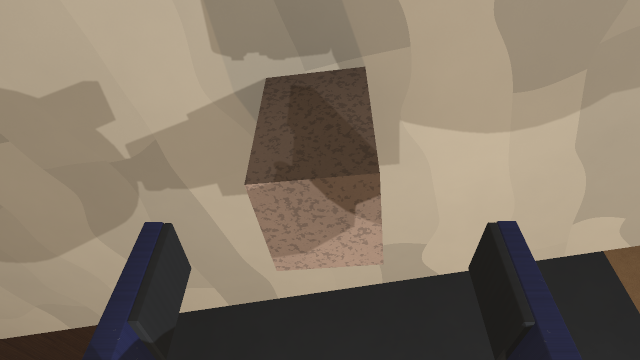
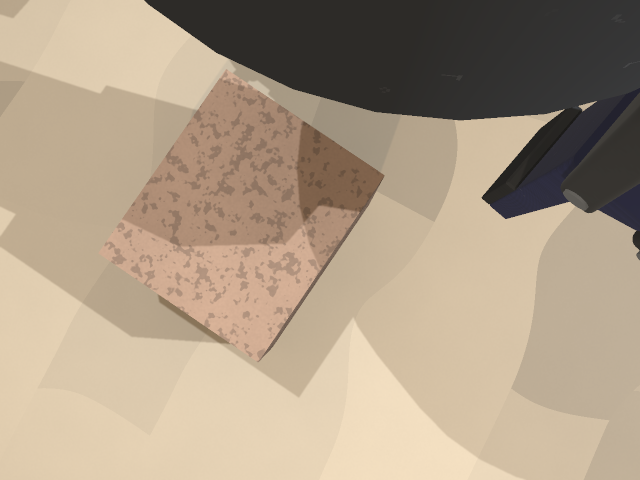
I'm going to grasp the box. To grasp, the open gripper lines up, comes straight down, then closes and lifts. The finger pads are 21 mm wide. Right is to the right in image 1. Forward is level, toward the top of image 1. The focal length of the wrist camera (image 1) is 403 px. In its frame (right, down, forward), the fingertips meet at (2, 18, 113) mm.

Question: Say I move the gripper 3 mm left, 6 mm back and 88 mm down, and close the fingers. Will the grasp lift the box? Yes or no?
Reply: No
